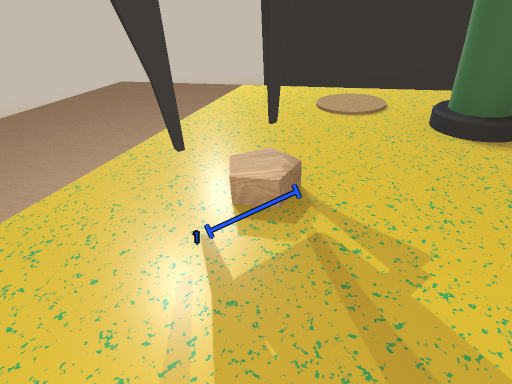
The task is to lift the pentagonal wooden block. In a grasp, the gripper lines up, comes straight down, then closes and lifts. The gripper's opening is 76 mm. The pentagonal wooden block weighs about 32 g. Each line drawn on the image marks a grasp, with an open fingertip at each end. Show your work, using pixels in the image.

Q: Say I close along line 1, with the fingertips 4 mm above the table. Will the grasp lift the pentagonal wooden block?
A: Open fingertips: [209, 231] and [296, 191]
Way in: clear.
The fingers overlap it by 19 mm from their tips.
They only catch its edge, so the first finger pushes it aside.
Answer: No
